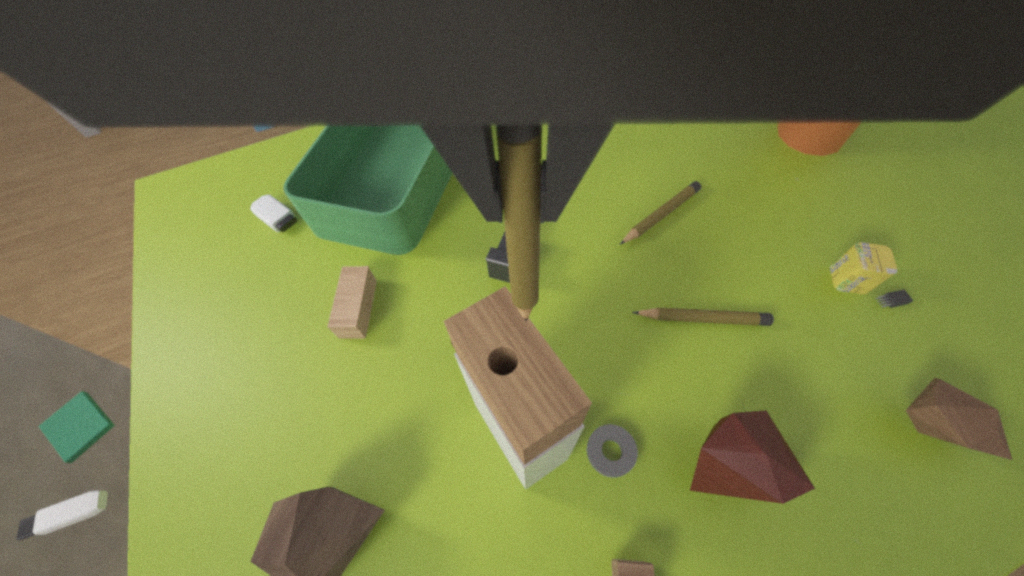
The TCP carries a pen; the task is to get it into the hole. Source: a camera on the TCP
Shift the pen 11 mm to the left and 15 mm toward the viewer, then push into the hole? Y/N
Yes. It's already straight, so go ahead.
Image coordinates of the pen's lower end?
(526, 320)
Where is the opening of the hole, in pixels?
(503, 360)
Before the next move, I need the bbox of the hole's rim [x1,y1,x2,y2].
[488, 346, 518, 375]
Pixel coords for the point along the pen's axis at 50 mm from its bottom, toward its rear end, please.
(523, 252)
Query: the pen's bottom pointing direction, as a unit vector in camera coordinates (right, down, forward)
[0.04, 0.51, 0.86]
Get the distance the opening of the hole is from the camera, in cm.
17.9 cm
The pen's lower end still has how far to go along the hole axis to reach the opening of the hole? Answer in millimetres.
5 mm
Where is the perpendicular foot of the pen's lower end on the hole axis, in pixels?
(502, 355)
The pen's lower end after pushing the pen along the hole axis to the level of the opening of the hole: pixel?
(526, 325)
